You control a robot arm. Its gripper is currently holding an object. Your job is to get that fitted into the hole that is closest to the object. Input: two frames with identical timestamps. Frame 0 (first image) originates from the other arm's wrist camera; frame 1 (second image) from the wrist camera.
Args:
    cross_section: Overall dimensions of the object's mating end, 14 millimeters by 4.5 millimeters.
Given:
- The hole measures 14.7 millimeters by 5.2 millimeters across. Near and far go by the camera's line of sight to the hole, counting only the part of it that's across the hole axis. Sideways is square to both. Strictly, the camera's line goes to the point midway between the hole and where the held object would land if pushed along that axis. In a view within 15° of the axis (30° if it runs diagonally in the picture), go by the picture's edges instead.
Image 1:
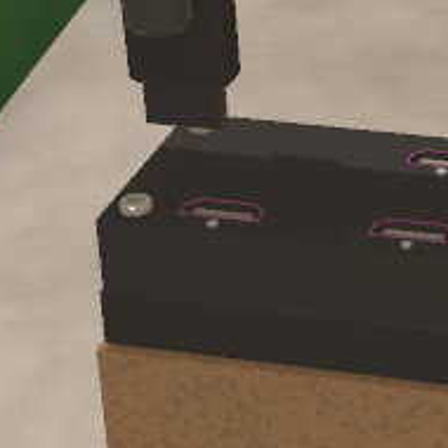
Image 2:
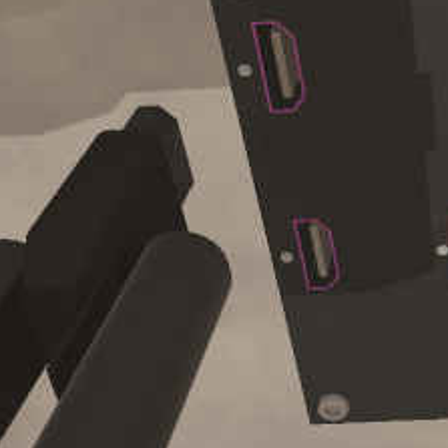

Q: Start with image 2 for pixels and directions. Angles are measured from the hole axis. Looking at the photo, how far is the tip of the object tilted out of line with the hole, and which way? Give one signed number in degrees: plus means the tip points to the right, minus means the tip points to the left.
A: 2°
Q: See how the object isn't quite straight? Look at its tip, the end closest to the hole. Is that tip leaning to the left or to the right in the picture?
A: Right
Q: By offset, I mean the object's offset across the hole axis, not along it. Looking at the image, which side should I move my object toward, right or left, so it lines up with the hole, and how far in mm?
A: Right, 9.0 mm
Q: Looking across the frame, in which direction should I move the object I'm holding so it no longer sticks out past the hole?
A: To the right.
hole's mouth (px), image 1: (223, 209)
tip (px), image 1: (189, 121)
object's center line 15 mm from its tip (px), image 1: (182, 44)
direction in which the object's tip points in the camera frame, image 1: [-0.01, 0.91, 0.40]
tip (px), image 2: (169, 150)
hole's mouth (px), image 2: (280, 67)
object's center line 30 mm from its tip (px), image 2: (77, 308)
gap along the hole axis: 23.5 mm
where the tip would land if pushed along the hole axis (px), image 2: (213, 66)
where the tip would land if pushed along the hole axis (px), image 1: (198, 237)
